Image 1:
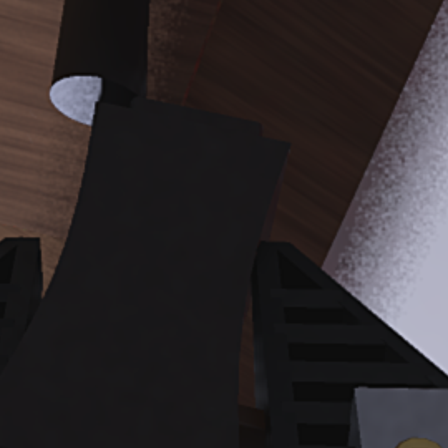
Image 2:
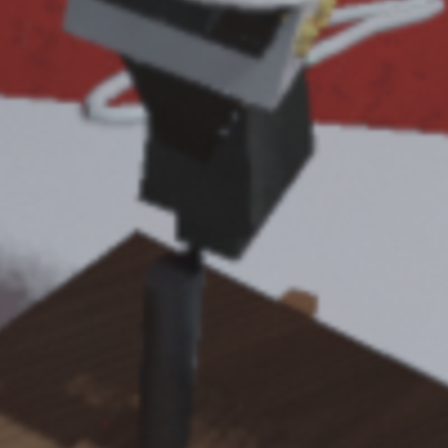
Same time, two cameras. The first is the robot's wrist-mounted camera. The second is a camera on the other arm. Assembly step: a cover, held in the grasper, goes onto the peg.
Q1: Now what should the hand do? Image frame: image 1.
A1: Swing the cover's rear end 8.7 degrees right, pivoting on its leading end. Twist it 8.4 degrees clockwise, as seen from its rear end. Shift the cover 11.9 mm left and 4.3 mm to the near side. Then guide it straight on.

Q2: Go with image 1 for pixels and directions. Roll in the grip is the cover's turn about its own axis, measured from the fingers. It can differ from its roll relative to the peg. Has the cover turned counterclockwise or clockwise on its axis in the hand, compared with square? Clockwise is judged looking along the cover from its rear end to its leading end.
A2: Clockwise
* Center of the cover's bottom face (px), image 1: (191, 146)
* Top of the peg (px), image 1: (98, 102)
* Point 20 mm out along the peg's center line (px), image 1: (88, 199)
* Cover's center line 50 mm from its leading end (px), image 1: (115, 438)
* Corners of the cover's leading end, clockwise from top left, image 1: (132, 94), (264, 122), (248, 197), (121, 169)
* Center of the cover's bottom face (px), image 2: (229, 220)
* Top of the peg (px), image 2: (175, 267)
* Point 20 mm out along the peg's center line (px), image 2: (182, 161)
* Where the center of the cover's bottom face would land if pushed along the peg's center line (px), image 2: (227, 233)
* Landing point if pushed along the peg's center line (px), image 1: (191, 134)

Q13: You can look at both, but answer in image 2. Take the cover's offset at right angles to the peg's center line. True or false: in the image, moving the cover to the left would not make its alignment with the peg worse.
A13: True
